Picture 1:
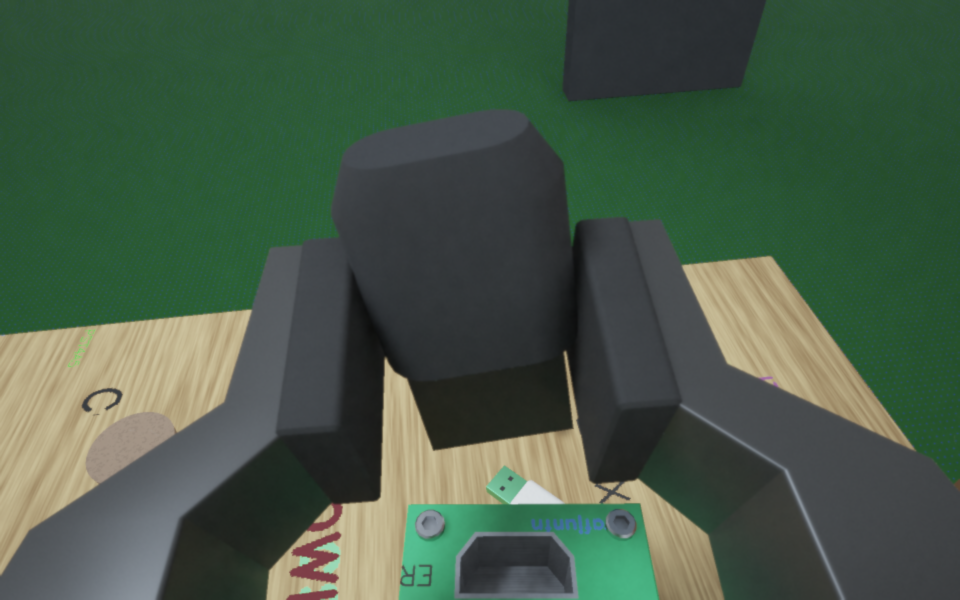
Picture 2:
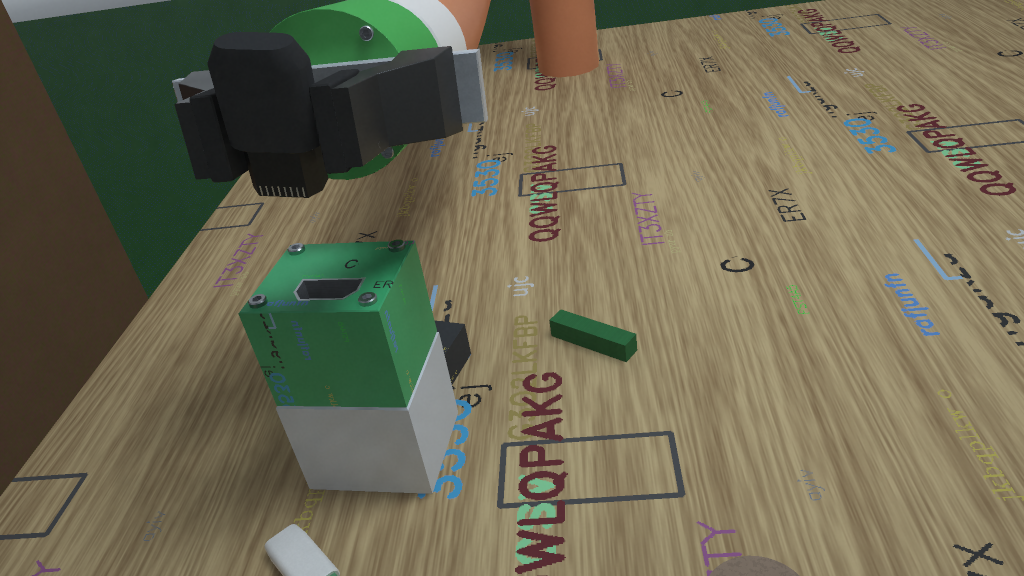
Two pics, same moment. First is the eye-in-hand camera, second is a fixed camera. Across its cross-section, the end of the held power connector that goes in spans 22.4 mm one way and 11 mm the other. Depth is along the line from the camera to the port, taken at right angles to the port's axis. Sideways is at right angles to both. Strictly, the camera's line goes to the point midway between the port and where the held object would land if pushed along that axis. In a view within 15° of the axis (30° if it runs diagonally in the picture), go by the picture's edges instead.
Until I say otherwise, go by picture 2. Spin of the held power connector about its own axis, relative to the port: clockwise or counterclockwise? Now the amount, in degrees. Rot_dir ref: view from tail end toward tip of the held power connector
counterclockwise, 4.2 deg
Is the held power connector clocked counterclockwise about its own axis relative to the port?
yes
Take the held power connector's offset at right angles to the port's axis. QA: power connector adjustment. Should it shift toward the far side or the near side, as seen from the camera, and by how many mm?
Far side, 7.5 mm
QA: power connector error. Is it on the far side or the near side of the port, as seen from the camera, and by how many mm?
Near side, 7.5 mm
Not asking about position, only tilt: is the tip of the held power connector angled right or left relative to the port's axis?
left
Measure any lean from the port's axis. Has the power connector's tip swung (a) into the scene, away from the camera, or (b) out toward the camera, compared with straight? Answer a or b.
a
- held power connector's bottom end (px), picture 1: (500,414)
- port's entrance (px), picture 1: (515,563)
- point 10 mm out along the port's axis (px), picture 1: (515,543)
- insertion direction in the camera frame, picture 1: [0.03, 0.71, 0.70]
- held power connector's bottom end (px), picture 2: (289,187)
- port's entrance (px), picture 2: (327,289)
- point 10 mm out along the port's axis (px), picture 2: (319,265)
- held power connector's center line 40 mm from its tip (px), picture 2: (260,68)
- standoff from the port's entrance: 44.1 mm
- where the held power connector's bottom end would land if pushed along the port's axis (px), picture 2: (327,300)
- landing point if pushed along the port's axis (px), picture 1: (501,530)
